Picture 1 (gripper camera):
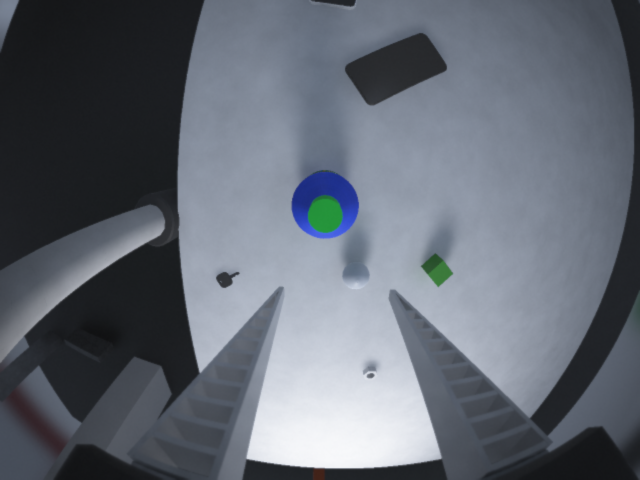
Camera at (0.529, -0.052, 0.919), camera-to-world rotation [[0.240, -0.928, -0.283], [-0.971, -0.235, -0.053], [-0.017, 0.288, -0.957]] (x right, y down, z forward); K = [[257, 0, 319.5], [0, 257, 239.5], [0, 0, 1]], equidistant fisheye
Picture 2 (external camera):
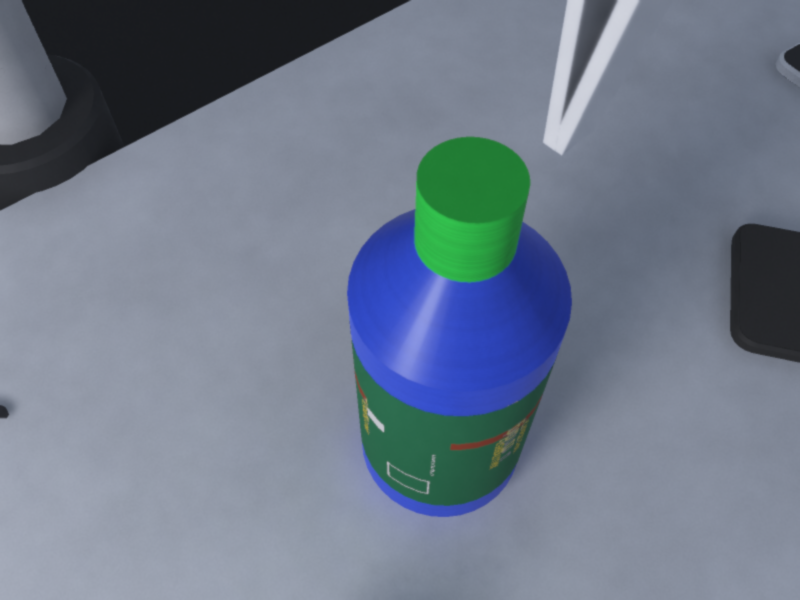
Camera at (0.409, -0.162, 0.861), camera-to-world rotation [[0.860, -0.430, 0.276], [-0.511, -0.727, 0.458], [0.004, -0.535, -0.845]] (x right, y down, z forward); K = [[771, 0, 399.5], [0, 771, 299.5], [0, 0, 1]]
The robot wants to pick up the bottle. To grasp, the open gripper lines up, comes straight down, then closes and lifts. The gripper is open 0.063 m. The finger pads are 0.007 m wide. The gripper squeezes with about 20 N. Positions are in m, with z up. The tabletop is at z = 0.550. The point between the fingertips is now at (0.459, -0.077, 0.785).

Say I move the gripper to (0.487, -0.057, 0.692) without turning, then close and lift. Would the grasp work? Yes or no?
Yes
